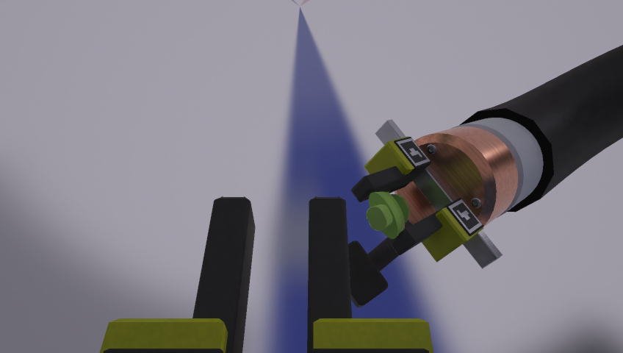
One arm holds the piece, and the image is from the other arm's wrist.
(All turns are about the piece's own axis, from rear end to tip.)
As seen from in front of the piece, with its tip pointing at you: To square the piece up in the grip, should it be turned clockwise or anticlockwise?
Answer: Anticlockwise
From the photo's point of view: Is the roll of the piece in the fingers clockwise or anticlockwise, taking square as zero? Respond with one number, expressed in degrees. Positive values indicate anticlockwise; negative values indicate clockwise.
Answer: -11
